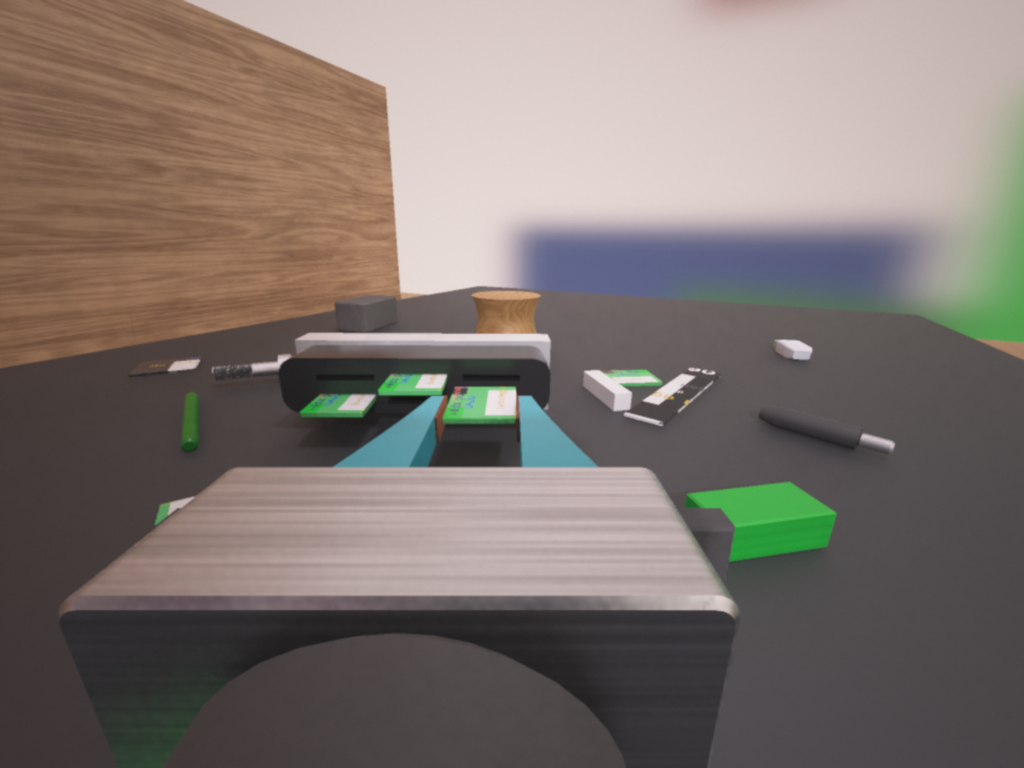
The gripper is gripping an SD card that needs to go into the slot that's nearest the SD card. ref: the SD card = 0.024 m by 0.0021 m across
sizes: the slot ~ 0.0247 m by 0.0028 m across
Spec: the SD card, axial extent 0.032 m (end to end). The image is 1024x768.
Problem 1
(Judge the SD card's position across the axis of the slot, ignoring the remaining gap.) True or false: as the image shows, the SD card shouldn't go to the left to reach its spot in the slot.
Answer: True
